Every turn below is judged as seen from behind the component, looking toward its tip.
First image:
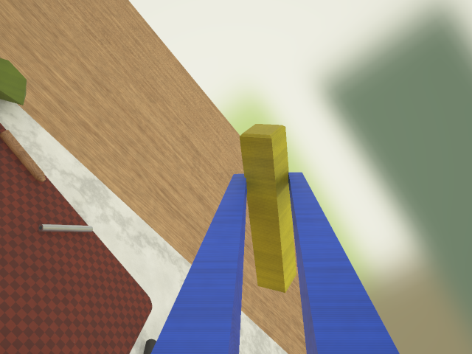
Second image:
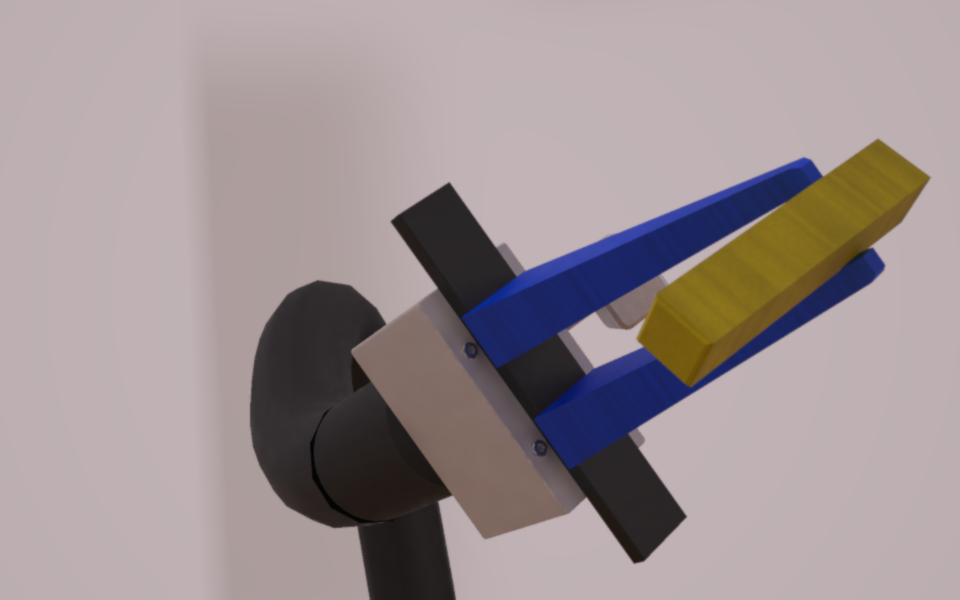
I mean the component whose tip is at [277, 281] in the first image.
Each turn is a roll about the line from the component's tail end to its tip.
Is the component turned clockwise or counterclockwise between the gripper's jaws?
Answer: Clockwise
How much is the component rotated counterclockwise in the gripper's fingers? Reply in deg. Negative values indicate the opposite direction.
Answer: -25.2
